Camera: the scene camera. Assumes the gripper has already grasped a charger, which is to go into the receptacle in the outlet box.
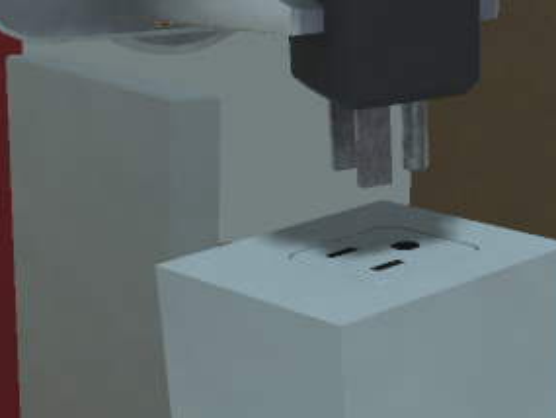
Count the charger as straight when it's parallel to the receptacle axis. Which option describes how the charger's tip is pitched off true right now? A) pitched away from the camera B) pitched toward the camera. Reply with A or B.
A

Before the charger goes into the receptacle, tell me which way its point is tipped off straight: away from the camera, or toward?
Away

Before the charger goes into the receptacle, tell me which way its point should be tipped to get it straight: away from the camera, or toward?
Toward

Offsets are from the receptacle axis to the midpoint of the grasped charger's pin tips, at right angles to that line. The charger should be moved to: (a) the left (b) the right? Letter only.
a

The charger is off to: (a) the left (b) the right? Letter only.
b

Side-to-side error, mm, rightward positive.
1.1 mm
